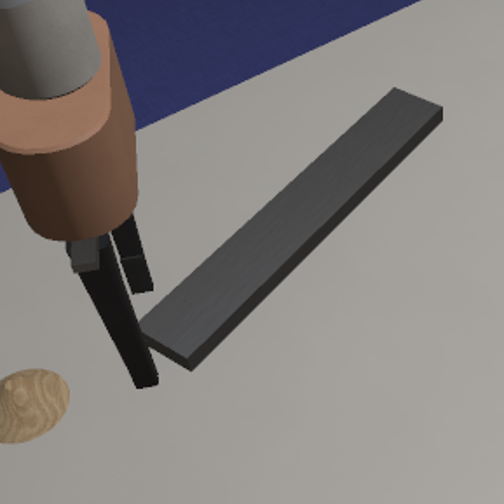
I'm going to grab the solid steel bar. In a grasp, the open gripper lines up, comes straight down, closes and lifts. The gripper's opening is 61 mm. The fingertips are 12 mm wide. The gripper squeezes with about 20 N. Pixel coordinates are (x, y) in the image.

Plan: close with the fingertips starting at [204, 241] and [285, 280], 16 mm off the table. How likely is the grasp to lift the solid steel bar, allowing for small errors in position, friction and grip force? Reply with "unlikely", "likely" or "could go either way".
unlikely
